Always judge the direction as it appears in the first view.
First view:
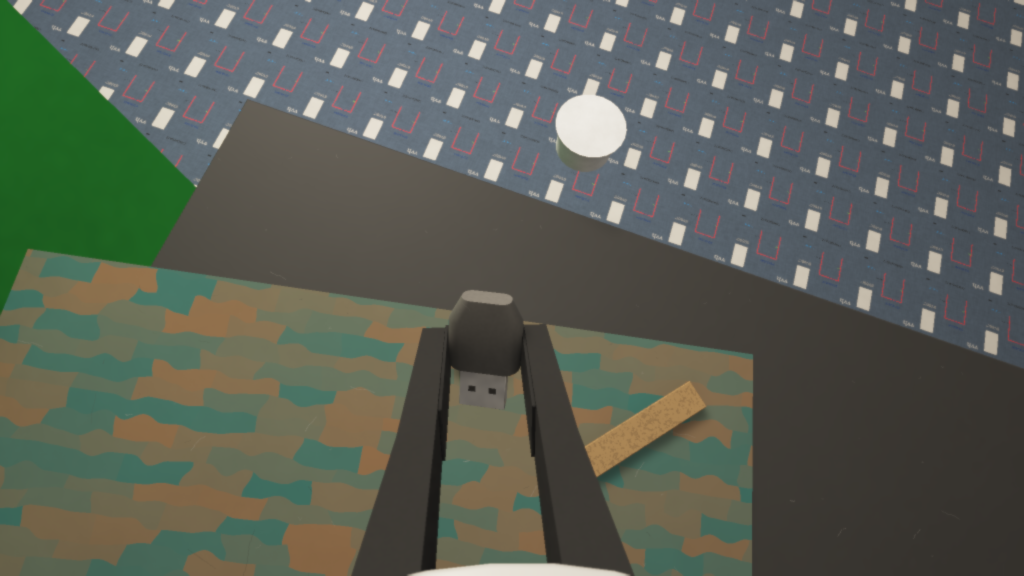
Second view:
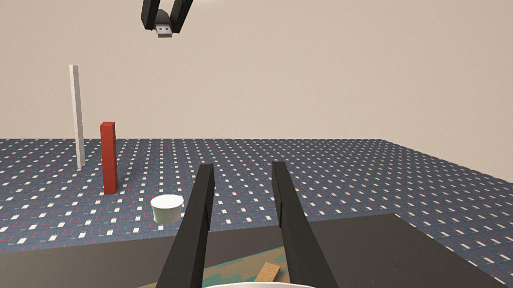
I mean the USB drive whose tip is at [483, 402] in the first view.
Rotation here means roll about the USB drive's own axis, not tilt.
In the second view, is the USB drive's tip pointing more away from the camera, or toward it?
Toward

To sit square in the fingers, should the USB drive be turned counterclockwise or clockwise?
Counterclockwise
